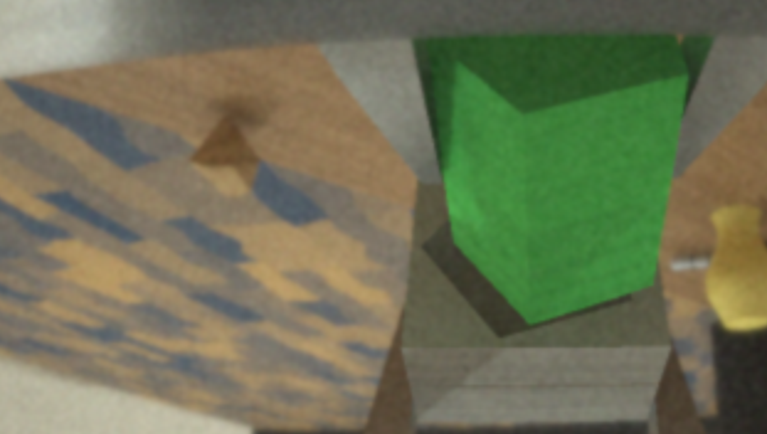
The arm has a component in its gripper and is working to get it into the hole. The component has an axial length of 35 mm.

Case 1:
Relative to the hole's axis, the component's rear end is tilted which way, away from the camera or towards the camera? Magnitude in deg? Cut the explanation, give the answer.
towards, 0.9°
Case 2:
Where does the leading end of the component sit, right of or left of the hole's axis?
right
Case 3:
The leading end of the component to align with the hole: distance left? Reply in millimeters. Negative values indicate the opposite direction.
3.5
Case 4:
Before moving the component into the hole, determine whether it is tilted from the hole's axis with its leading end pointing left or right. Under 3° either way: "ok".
ok
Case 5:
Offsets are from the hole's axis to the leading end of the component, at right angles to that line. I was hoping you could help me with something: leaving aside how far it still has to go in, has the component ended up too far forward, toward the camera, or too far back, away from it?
forward
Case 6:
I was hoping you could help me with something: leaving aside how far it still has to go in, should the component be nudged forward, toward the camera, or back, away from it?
back
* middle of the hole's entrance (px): (534, 246)
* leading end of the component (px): (559, 238)
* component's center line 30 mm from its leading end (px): (561, 65)
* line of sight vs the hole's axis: 38.9°
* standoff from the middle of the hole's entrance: 6.7 mm
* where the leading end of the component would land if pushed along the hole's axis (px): (557, 267)
